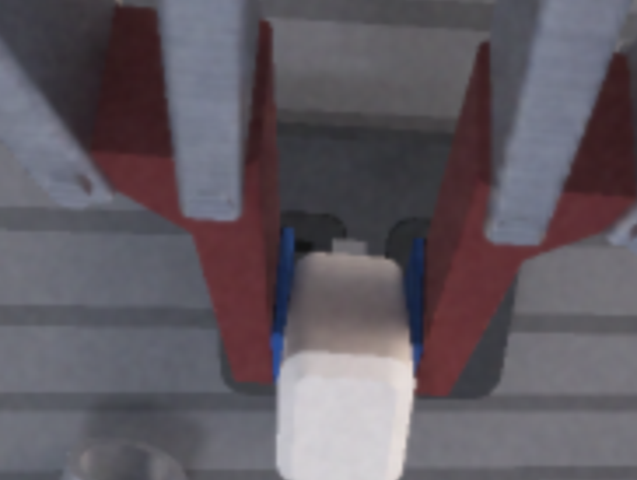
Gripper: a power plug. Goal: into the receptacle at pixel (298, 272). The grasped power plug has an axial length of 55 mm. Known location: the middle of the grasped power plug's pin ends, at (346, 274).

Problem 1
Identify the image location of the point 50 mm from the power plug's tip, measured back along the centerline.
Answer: (343, 415)
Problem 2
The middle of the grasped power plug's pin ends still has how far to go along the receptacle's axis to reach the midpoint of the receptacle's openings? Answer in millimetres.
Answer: Unclear from this far: roughly 30 to 51 mm. A closer look would help.
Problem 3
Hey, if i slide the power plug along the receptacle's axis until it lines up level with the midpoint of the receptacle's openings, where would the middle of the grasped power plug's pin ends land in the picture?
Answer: (331, 226)
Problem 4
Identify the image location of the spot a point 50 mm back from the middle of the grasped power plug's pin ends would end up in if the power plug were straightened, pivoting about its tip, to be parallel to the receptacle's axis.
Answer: (380, 376)
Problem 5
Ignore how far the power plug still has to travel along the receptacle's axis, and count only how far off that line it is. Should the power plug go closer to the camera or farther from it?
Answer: Farther
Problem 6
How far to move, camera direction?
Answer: 9 mm away from the camera.
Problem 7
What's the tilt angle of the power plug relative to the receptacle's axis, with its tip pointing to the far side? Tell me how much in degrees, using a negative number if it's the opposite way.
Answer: -6
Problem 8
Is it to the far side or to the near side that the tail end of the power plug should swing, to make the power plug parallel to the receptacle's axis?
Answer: near side
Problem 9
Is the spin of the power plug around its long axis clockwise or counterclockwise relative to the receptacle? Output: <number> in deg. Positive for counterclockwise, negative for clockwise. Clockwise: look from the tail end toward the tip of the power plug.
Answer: 0
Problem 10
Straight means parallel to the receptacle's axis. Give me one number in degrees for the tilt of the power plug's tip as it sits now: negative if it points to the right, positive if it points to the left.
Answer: -8°
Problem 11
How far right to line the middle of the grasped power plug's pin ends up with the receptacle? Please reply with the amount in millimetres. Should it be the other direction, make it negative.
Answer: -10
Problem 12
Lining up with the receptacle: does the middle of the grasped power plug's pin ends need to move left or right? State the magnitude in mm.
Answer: left, 10 mm
